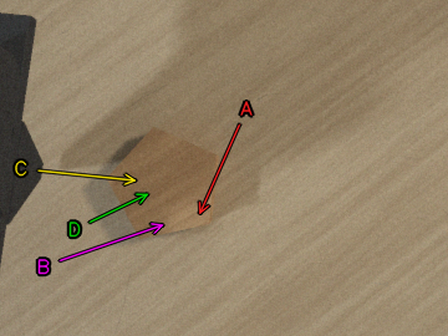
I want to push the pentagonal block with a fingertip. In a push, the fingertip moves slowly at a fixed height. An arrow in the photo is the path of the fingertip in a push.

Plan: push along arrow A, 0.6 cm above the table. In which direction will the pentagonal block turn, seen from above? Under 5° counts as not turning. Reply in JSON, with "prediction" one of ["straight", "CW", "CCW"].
{"prediction": "CW"}
